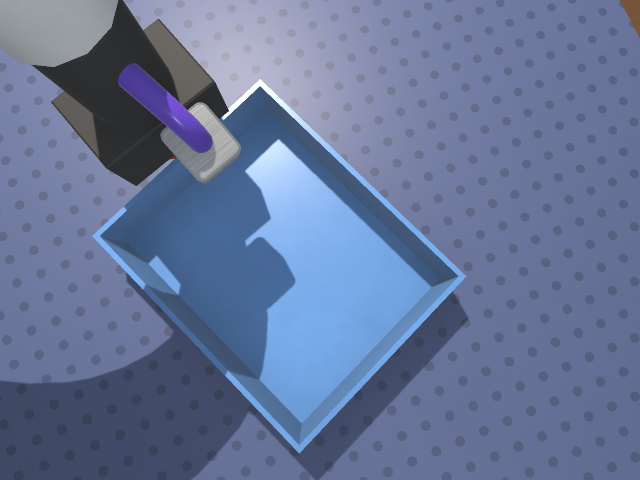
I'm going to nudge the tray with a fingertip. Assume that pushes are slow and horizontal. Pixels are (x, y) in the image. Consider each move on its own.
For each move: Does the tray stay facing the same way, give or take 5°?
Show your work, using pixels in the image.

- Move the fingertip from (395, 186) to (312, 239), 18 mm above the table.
Center of mass: (282, 259)
The line of the push goes through the center of mass.
That leaves almost no lever to turn it.
Answer: Yes

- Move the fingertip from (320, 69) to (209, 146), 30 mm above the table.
Center of mass: (282, 259)
Looking along the push, its line passes 109 mm right of the center of mass.
Pushing on the right turns it counterclockwise.
Answer: No
